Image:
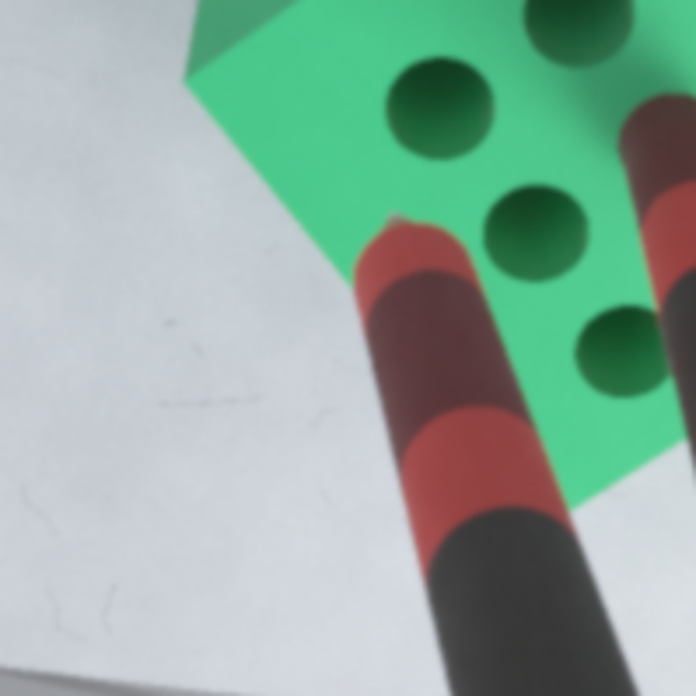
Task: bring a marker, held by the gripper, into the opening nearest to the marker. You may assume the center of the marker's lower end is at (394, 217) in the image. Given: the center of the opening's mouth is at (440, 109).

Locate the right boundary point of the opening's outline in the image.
(496, 106)

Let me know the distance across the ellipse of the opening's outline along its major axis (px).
112

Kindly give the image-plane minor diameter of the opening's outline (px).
104

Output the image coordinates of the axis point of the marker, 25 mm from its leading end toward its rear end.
(419, 298)

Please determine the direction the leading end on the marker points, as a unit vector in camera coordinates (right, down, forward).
[-0.15, -0.37, 0.92]

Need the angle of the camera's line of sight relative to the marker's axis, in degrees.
18

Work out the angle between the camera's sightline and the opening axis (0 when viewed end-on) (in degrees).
21

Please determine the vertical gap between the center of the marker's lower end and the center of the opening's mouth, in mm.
21

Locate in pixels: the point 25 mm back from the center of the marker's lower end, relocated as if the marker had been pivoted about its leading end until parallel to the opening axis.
(397, 326)

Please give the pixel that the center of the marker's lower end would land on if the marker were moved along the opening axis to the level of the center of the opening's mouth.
(392, 140)

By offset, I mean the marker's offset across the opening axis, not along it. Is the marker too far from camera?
Yes

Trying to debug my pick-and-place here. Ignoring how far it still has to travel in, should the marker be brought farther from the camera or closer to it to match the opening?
Closer

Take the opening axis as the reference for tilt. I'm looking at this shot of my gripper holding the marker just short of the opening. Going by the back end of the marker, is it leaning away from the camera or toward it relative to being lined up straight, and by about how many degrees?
Toward the camera, 6°

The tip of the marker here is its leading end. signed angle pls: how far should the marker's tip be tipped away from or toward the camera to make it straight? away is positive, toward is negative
-6°

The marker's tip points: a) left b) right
a

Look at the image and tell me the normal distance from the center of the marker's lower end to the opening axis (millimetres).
6
